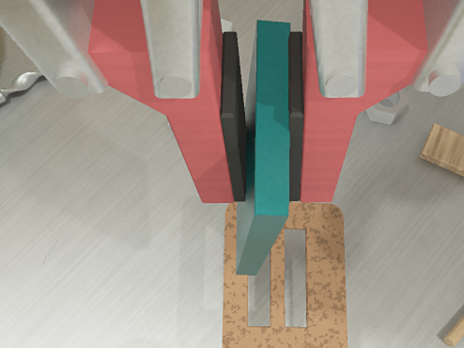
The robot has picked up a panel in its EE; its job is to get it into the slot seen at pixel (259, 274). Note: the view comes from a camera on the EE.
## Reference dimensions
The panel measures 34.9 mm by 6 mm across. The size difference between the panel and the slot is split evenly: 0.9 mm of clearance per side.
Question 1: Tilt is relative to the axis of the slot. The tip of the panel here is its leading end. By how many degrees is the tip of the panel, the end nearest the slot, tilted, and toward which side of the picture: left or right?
2.6° to the left
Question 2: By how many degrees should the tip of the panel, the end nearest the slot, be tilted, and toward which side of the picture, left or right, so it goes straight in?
2.6° to the right
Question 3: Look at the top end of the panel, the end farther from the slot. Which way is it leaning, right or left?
Right
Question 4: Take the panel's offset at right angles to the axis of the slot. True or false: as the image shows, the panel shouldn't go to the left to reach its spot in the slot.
True
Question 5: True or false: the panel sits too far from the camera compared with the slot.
True
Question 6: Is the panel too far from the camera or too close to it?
Too far from the camera, by 6 mm.
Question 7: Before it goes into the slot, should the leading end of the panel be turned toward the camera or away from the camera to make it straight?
toward
